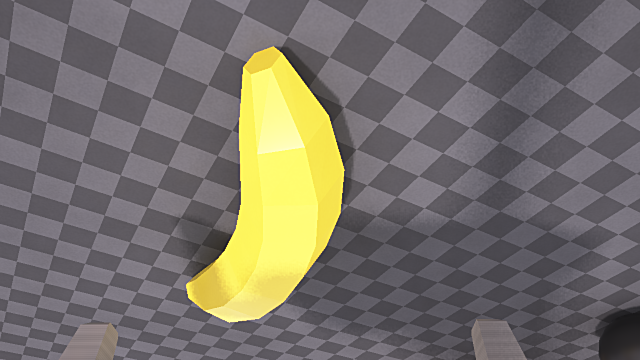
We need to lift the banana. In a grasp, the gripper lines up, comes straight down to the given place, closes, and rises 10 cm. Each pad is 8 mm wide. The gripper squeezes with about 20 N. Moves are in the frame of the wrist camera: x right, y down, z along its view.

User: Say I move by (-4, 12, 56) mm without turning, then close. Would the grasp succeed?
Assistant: No
